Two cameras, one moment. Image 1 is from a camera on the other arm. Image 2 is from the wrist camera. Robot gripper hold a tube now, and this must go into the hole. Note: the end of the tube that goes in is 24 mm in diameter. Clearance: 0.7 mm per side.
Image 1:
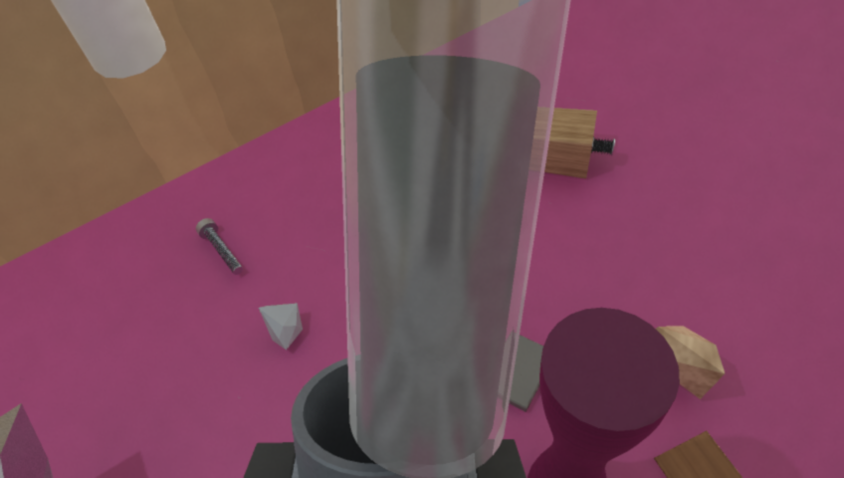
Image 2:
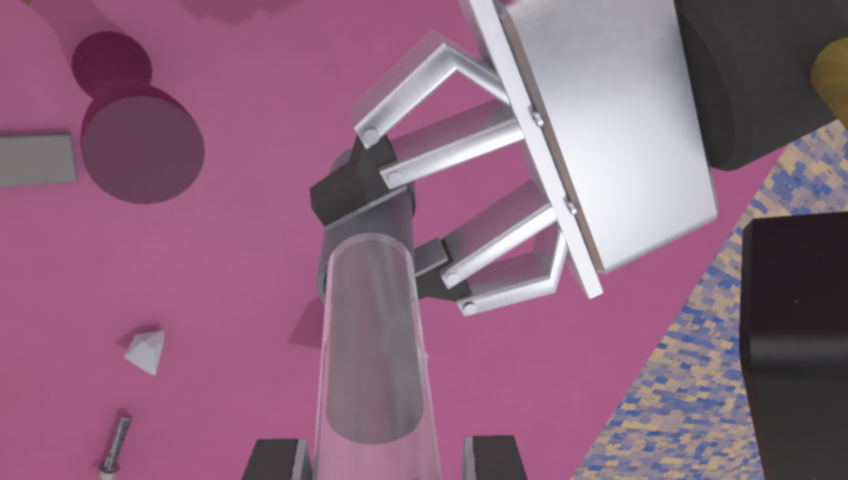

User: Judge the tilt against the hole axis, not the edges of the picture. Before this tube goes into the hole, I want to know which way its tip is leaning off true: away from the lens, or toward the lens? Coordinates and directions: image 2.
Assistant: Away from the lens

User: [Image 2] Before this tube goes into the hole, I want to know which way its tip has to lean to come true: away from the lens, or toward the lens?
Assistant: Toward the lens

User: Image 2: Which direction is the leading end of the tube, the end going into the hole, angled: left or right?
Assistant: left

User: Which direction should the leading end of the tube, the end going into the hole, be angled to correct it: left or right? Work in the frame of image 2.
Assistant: right

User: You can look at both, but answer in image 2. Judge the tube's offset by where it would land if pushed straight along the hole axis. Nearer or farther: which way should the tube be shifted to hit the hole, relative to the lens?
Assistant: Farther

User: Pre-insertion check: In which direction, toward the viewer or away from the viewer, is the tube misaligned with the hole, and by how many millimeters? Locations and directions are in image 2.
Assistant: Toward the viewer, 9.4 mm

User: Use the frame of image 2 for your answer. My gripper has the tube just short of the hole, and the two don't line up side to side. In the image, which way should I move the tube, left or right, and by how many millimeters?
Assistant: Left, 1.0 mm

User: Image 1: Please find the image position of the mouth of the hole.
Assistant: (380, 404)

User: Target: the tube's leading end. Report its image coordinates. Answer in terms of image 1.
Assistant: (427, 418)

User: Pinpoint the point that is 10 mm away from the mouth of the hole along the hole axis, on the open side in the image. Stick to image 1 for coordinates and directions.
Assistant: (378, 354)

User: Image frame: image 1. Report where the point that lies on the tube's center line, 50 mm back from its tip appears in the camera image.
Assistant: (446, 104)

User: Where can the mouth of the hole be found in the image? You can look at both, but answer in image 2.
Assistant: (366, 287)

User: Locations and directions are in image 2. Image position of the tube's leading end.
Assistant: (370, 267)

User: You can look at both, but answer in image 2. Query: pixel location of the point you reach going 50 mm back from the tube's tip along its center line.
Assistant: (374, 400)

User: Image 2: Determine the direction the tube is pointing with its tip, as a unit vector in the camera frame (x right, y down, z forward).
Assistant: [-0.08, -0.53, 0.85]

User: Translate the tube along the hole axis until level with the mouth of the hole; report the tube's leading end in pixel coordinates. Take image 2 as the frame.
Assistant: (371, 262)

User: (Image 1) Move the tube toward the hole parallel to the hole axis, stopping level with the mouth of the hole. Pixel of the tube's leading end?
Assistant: (427, 427)

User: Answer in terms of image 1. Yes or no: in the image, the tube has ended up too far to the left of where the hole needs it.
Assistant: No

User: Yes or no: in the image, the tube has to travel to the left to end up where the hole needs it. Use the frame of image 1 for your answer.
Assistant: Yes

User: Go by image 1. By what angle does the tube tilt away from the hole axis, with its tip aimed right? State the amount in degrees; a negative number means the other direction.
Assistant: -3

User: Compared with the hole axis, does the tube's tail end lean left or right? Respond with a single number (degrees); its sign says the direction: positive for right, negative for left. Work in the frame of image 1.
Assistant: 3
